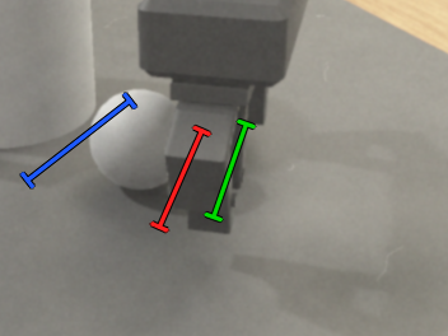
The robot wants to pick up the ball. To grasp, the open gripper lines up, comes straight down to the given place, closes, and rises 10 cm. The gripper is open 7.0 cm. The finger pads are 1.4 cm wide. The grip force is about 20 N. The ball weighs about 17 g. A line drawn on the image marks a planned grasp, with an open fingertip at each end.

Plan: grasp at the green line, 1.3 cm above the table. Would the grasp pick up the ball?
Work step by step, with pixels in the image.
Open fingertips: (213, 217) and (246, 123)
Way in: clear.
Between the pads: nothing. They close 1.0 cm to the side of it.
Answer: No
